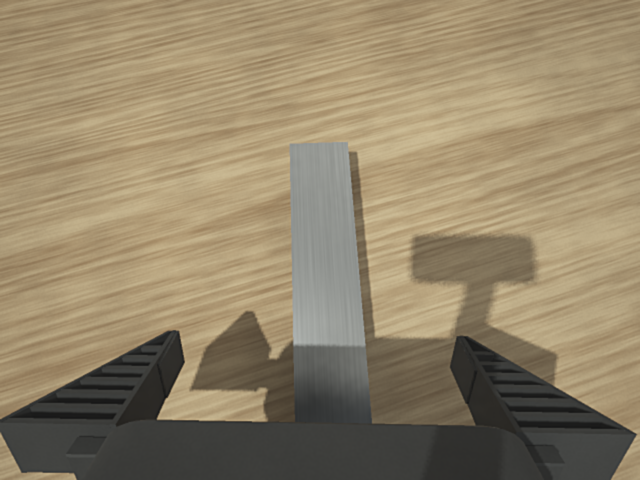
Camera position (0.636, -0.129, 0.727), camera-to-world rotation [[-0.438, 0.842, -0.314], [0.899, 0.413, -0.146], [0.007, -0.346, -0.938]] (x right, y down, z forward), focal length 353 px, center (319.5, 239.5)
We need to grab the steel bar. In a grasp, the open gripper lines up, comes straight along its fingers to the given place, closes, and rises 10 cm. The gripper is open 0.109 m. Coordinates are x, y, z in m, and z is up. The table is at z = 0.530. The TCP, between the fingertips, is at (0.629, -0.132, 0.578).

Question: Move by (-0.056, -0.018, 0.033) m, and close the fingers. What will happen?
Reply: The fingers miss it, and close on air.

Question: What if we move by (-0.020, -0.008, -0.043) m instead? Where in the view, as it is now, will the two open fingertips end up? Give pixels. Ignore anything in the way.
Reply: (219, 310) and (422, 314)
